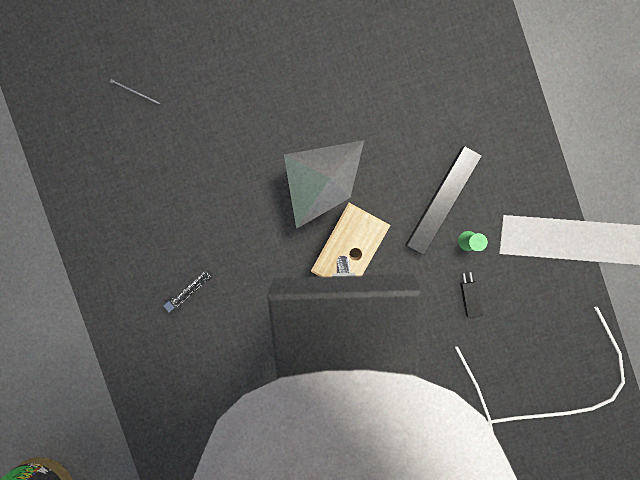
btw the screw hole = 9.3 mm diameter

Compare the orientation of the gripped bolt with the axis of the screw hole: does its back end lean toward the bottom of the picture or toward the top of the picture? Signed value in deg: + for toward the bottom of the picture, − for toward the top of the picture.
16.5
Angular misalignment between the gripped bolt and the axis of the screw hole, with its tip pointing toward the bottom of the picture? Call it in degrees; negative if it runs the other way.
-16.5
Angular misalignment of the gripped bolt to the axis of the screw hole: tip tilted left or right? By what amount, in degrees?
0.9° left
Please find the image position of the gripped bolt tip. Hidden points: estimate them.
(343, 260)
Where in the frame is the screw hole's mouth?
(355, 254)
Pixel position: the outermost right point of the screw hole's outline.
(362, 254)
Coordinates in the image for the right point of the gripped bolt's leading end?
(349, 260)
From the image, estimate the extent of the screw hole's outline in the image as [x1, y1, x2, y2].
[349, 248, 362, 260]
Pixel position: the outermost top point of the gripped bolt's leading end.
(343, 255)
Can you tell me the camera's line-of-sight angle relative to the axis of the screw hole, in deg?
5.0
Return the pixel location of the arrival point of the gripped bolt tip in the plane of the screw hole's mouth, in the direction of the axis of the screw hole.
(343, 255)
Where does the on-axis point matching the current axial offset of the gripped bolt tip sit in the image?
(357, 259)
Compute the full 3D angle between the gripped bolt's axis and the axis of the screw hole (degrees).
16.5
